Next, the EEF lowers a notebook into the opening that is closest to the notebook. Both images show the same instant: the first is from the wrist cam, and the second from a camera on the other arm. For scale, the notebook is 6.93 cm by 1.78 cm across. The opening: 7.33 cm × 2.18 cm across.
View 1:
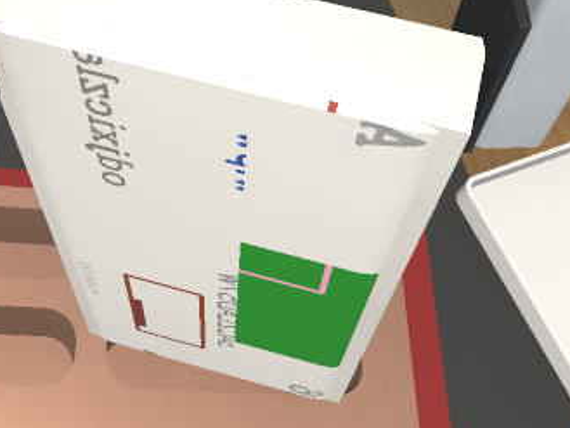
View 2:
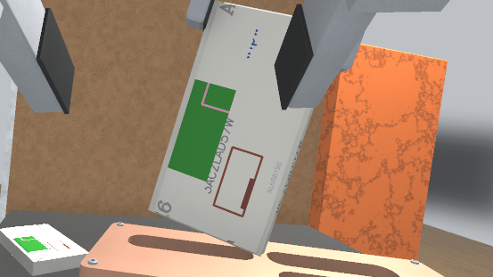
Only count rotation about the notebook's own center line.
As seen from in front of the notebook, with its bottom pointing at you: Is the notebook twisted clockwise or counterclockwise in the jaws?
counterclockwise
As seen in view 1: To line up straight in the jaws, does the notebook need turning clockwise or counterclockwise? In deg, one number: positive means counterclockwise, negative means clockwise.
+17
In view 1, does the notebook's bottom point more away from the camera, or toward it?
away
